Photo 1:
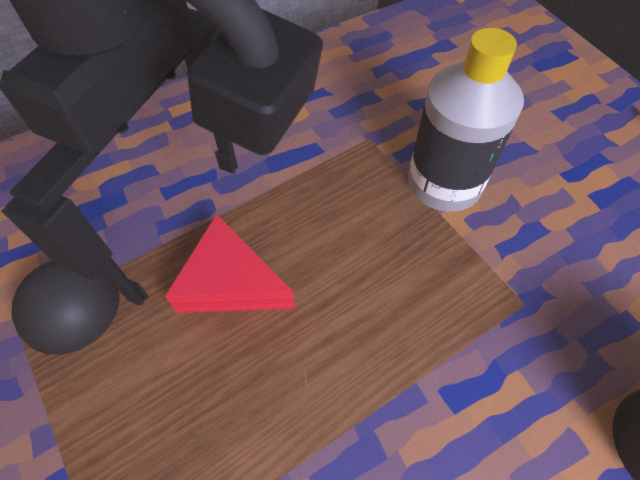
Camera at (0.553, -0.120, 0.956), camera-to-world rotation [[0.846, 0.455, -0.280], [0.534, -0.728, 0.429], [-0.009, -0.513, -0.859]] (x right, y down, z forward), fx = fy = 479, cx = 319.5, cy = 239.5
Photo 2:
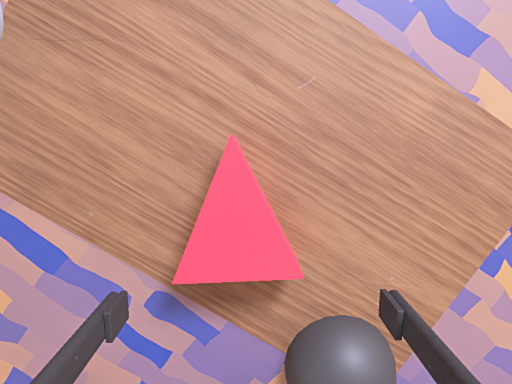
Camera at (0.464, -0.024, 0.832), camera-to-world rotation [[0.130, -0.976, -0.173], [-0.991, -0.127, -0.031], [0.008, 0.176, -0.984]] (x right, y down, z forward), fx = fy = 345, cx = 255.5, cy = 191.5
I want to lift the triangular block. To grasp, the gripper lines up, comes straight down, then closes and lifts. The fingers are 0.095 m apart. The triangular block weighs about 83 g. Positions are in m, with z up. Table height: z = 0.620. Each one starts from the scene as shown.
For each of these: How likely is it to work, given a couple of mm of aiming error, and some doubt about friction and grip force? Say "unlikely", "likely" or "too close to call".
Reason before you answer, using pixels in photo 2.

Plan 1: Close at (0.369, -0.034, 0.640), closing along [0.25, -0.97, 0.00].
Open fingertips: (170, 302) and (328, 283)
Their height above the table: 0.020 m
Way in: clear.
Between the pads: nothing. They close 0.004 m to the side of it.
Answer: unlikely

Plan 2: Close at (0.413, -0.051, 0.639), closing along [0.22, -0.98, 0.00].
Open fingertips: (206, 232) and (369, 218)
Their height above the table: 0.019 m
Way in: a finger hits the triangular block at (200, 248).
Answer: unlikely

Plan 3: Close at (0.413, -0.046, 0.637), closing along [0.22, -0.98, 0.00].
Open fingertips: (198, 230) and (360, 215)
Their height above the table: 0.017 m
Way in: a finger hits the triangular block at (191, 246).
Answer: unlikely
